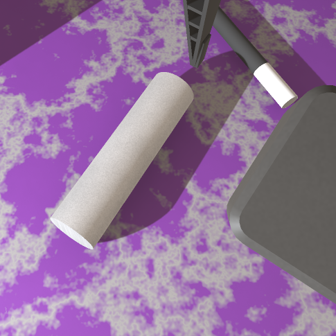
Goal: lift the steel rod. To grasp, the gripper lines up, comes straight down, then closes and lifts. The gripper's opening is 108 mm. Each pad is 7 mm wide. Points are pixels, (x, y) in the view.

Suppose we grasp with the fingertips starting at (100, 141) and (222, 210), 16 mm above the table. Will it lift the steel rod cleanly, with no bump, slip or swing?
Yes.
